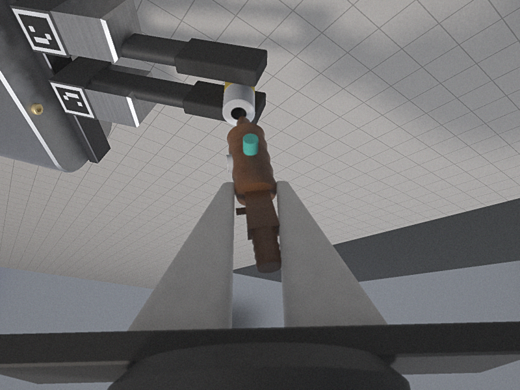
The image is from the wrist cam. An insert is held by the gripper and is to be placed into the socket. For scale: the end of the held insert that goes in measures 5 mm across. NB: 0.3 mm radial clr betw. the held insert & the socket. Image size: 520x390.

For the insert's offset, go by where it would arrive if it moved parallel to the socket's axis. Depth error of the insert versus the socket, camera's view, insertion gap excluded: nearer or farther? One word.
farther
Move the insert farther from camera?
No
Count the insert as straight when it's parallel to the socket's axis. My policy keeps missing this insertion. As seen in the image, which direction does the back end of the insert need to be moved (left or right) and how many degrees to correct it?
Left, 8 degrees
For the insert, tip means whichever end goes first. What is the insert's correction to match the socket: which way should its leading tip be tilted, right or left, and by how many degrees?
Right, 8 degrees
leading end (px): (242, 119)
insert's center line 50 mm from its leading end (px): (265, 242)
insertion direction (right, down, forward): [-0.02, -0.77, 0.64]
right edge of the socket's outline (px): (246, 114)
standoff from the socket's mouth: 1.2 mm
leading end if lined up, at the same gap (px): (238, 115)
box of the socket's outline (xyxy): [230, 107, 246, 120]
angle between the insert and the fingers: 8 deg
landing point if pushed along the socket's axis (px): (242, 116)
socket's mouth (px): (238, 113)
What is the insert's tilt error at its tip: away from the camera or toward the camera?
The tip is off by 2° toward the camera.
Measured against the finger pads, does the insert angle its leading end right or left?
left
